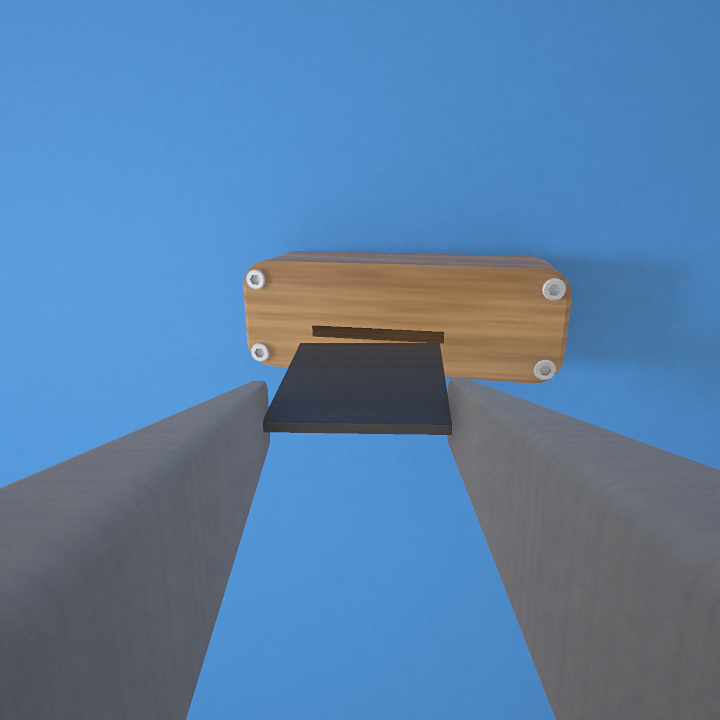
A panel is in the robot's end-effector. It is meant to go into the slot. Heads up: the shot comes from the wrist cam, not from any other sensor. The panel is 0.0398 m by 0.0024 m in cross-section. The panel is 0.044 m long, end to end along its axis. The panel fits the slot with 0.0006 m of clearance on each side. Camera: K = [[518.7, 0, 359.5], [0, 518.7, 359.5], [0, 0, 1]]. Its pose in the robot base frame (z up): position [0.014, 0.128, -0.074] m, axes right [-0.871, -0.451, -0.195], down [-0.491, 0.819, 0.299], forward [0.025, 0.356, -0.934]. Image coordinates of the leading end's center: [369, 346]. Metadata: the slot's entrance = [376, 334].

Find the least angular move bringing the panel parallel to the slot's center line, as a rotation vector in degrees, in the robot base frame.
[3, 9, 0]
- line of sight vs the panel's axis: 23 degrees
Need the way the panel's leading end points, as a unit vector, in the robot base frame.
[0.15, -0.05, -0.99]
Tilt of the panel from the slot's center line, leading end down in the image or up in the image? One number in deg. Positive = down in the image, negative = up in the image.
-7
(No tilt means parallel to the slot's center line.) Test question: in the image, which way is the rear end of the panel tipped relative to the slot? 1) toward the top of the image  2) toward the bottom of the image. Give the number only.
2
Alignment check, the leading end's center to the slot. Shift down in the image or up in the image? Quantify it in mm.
up, 0.4 mm
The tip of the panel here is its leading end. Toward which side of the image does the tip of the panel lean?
Left
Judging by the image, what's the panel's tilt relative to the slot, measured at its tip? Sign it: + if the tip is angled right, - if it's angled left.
-6°
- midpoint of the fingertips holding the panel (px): [358, 410]
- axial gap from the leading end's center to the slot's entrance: 12.3 mm
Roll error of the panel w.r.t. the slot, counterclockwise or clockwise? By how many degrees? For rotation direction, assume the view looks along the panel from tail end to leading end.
counterclockwise, 1 degree
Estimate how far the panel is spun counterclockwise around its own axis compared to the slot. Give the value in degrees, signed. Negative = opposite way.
1
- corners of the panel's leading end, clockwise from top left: [300, 342], [439, 342], [439, 350], [301, 350]
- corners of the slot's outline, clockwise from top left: [312, 325], [444, 331], [443, 343], [312, 336]
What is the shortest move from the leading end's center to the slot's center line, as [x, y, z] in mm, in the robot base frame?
[0.2, -0.4, 0.0]
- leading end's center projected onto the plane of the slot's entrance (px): [376, 335]
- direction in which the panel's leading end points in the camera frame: [0.08, -0.41, 0.91]
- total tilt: 9 degrees
